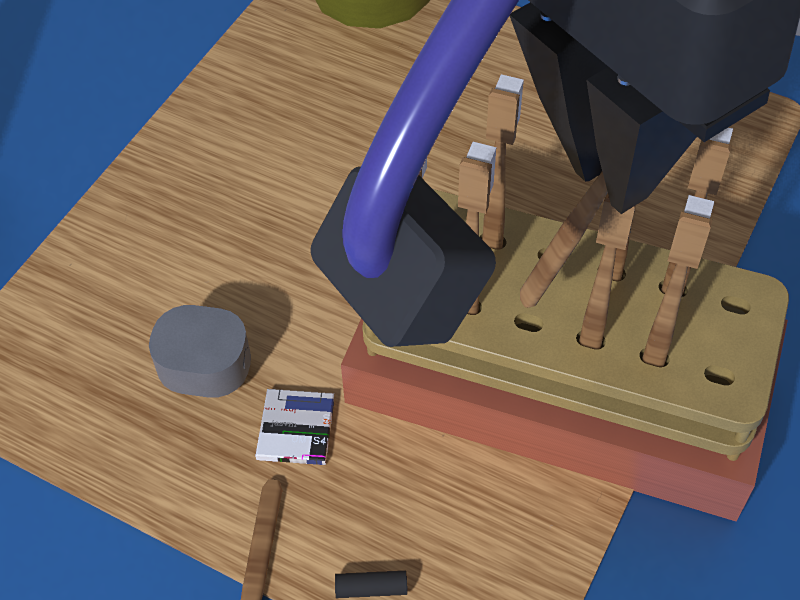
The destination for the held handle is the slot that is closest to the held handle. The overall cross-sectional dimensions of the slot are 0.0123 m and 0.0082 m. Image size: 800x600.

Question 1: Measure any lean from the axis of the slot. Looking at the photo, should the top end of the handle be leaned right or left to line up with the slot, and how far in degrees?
Left, 15°

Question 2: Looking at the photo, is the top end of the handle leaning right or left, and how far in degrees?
Right, 15°

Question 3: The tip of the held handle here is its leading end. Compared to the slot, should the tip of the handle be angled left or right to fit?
Right.

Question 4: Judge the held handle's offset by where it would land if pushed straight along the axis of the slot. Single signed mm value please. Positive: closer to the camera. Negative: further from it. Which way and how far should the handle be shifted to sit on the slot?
-8.7

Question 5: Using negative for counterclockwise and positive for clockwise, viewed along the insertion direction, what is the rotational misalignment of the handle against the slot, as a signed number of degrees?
+44°

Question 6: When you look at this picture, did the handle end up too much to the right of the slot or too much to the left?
left

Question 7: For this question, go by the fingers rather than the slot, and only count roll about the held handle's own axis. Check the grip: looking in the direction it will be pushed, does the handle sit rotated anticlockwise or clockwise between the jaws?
It sits rotated clockwise between the jaws.

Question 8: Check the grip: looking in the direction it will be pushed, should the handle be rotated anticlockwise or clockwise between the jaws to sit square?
It should be rotated anticlockwise between the jaws.
